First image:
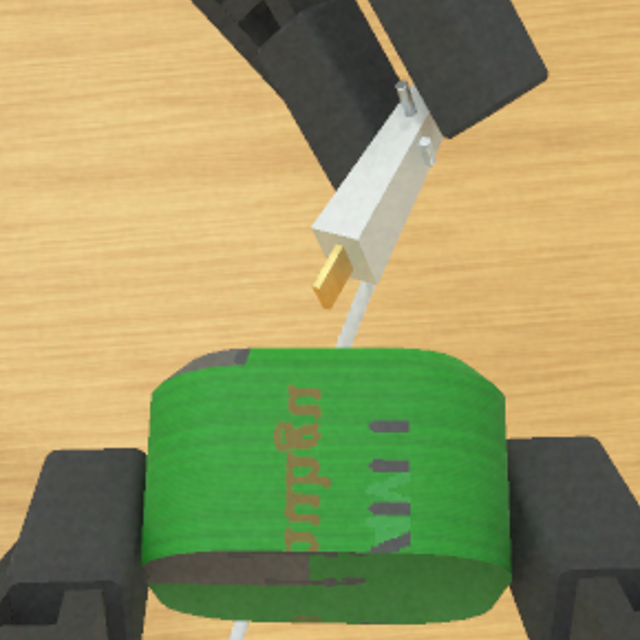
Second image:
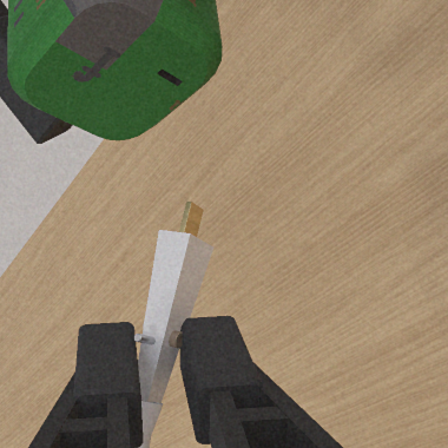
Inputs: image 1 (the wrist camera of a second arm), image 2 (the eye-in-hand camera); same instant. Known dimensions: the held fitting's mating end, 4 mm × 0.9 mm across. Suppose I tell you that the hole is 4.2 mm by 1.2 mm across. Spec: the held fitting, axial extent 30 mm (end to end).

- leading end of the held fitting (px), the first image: (321, 298)
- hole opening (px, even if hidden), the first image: (267, 427)
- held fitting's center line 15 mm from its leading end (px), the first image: (389, 178)
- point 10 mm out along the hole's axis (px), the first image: (270, 324)
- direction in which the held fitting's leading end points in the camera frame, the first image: [-0.48, 0.85, -0.22]
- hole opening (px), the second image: (169, 77)
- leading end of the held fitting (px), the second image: (195, 205)
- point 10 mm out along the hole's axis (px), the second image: (175, 134)
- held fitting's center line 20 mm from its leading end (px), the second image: (162, 335)
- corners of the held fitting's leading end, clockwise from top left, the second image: (186, 201), (191, 201), (203, 209), (198, 209)
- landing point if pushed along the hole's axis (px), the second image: (185, 115)
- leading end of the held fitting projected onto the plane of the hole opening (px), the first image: (318, 455)
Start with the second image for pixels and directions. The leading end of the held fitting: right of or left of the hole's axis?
right
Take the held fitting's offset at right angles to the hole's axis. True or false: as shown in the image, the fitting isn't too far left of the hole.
True
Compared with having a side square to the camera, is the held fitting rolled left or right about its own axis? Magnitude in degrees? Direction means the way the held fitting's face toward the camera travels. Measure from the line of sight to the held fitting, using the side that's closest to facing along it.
31.0° left
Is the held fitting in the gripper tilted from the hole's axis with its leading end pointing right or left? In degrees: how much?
20.1° right
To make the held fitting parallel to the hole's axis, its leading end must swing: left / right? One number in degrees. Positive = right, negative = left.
-20.1
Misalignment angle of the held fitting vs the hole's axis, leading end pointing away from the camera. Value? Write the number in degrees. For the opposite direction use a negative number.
-18.0
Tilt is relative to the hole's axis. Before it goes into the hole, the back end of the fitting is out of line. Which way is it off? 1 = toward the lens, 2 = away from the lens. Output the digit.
2
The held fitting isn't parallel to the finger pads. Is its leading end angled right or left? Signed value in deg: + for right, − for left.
17.4
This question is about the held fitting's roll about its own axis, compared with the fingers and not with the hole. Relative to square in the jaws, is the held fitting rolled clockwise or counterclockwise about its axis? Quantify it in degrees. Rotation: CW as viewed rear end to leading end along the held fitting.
35.0° counterclockwise
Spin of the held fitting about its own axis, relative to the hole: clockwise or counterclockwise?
clockwise
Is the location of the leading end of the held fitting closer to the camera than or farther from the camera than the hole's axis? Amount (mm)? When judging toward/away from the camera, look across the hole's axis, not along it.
8.6 mm farther
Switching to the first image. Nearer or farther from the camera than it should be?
farther
